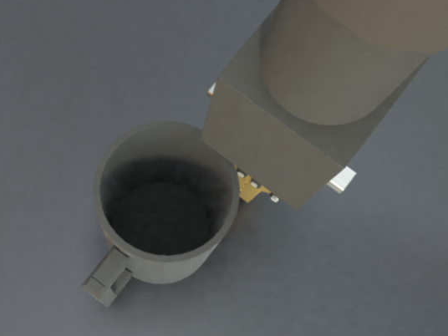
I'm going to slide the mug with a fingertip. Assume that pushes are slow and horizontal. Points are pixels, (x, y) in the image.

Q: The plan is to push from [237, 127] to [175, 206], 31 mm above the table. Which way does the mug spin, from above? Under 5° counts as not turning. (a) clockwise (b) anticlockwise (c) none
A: c
